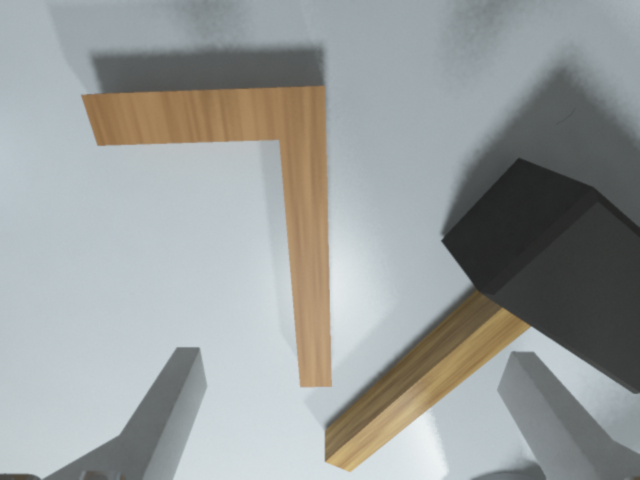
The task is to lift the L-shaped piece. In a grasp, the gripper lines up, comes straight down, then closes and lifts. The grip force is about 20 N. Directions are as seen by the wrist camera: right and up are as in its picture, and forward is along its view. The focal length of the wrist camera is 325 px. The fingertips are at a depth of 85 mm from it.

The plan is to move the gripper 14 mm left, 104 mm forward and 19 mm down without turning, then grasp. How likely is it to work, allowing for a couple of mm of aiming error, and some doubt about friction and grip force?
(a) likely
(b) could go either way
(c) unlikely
a

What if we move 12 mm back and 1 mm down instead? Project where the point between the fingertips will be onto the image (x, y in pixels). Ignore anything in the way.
(360, 396)

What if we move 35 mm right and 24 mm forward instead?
(452, 341)

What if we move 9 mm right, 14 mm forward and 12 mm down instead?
(378, 389)

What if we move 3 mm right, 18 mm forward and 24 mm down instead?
(358, 424)
